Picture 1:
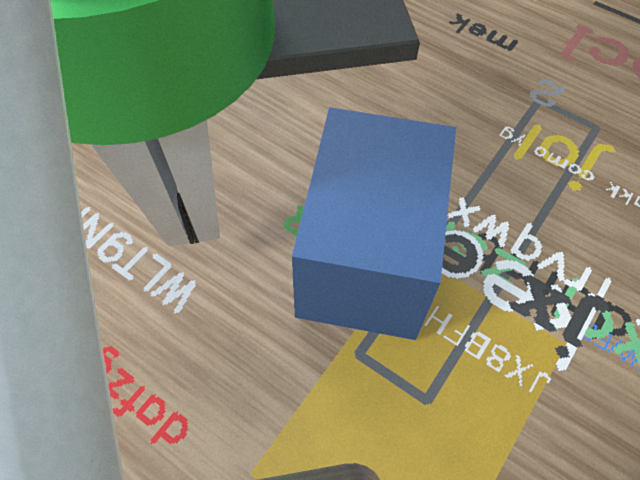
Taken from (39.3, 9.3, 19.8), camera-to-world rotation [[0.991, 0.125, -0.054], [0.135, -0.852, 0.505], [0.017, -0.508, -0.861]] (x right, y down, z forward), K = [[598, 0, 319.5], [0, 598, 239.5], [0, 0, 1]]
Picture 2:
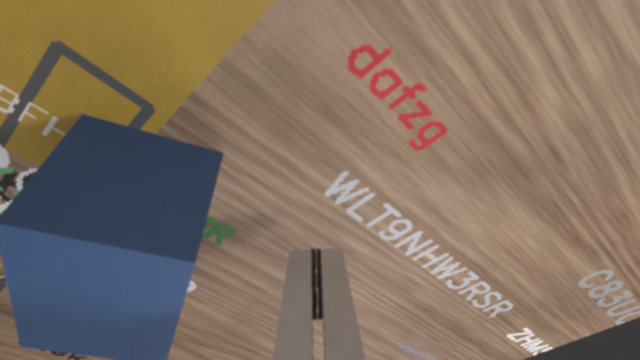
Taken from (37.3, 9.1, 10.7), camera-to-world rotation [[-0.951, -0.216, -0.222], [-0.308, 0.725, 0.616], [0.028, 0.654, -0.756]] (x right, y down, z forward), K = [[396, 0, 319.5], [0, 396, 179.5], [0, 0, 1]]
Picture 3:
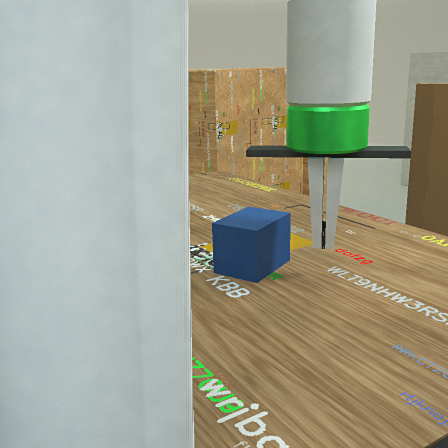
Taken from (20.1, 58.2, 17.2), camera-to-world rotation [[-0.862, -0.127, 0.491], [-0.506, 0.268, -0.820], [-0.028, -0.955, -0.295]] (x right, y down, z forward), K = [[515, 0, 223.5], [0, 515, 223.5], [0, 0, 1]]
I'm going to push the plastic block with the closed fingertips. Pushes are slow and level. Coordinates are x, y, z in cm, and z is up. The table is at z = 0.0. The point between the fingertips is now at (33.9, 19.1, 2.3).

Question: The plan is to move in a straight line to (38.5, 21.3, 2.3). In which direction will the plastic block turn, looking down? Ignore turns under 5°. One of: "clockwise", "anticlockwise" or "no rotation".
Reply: clockwise
